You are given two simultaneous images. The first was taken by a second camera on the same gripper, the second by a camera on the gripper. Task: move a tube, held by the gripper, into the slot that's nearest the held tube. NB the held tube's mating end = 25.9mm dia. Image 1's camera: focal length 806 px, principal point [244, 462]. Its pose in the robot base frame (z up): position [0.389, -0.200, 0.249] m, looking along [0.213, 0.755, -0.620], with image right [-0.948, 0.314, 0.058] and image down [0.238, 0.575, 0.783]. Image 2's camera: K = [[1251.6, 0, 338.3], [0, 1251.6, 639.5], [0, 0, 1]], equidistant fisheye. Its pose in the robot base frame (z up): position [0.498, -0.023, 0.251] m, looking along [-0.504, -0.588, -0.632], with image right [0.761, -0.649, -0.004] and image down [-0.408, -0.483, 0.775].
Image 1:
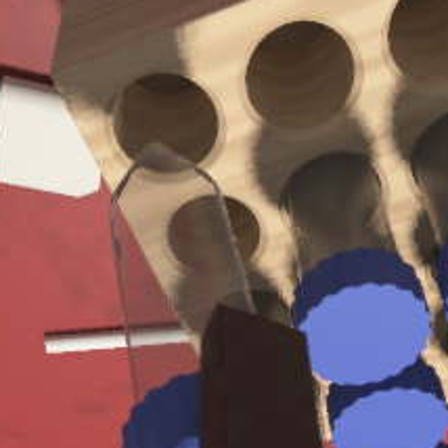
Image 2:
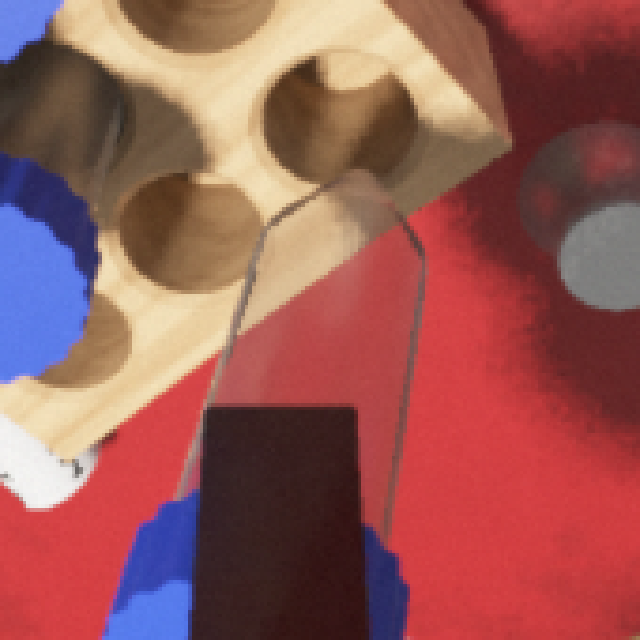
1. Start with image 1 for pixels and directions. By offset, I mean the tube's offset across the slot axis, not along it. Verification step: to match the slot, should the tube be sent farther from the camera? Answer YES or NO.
YES
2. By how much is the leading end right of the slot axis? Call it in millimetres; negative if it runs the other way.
-2.7
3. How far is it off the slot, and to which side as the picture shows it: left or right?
2.7 mm to the left
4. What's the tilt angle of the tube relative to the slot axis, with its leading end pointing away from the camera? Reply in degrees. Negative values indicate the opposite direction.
-1
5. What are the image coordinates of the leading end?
[154, 154]
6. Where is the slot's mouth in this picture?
[165, 129]
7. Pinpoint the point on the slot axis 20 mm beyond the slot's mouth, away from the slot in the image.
[165, 174]
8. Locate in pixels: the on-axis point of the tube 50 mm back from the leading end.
[184, 294]
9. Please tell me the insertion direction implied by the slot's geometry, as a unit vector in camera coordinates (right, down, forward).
[-0.06, -0.78, 0.62]
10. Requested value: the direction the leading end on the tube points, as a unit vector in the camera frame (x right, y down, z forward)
[-0.18, -0.79, 0.59]
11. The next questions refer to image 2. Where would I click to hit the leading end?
[360, 186]
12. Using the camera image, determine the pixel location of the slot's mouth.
[339, 128]
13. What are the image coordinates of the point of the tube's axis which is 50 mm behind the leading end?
[314, 380]
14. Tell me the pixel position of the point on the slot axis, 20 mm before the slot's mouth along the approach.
[338, 184]
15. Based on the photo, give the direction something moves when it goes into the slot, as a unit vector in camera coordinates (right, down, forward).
[0.00, -0.77, 0.63]
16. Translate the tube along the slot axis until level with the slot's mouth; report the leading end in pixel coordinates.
[359, 139]
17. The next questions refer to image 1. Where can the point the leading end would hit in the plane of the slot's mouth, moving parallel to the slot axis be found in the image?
[155, 117]
